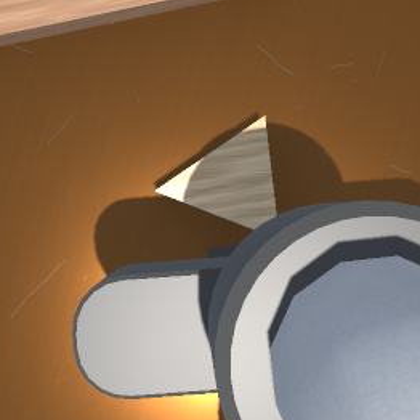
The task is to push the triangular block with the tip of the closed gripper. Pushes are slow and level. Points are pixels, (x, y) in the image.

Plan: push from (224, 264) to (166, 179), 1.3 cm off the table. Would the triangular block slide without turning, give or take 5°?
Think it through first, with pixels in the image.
In the image, it goes mostly up.
The center of mass is at (231, 183).
The push's line passes left of the center of mass.
Pushing up, left of the center of mass, turns it clockwise.
Answer: No.
